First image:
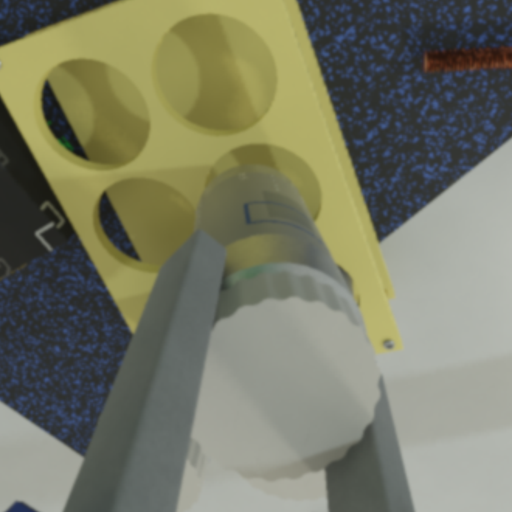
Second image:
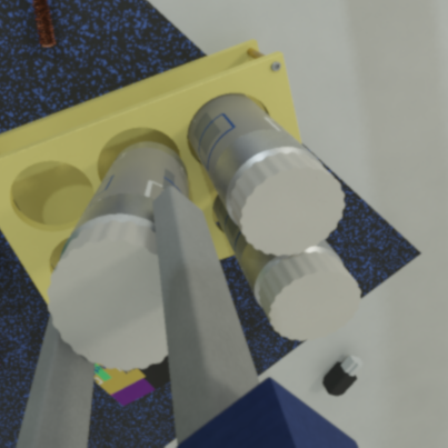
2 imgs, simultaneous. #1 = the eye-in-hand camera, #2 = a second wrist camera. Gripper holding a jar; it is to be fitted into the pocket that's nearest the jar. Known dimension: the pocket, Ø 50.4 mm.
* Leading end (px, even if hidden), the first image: [250, 215]
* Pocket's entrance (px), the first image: [262, 197]
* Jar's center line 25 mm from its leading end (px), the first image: [254, 238]
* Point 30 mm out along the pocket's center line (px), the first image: [252, 238]
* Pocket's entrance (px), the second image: [139, 166]
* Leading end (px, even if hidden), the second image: [149, 178]
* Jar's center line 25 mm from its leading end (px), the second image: [144, 195]
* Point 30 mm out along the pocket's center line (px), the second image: [146, 195]
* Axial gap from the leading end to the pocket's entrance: 0.74 cm
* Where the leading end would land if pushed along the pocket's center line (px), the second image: [147, 171]
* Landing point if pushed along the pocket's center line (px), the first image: [253, 205]
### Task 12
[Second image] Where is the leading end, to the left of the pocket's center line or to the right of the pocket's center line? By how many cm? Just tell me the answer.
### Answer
0.37 cm right
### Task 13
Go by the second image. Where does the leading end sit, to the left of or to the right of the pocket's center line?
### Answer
Right
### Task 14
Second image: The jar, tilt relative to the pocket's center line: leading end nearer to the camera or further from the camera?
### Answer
Further
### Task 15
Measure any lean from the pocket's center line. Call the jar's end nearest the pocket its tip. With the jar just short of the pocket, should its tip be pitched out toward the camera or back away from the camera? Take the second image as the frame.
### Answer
Out toward the camera
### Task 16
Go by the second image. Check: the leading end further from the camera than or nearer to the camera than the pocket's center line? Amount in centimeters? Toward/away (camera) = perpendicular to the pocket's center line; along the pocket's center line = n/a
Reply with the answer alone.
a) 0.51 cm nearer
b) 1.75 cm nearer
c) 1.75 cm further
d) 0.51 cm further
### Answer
d
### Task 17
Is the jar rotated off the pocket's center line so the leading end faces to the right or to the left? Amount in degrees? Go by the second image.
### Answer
10° right
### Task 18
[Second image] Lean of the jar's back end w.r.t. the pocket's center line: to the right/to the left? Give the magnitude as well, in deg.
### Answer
10° left
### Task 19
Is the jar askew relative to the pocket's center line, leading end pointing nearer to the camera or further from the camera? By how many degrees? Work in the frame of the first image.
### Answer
16° further
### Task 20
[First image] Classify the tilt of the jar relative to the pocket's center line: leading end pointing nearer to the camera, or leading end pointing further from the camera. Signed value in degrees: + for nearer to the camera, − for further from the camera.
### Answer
-16
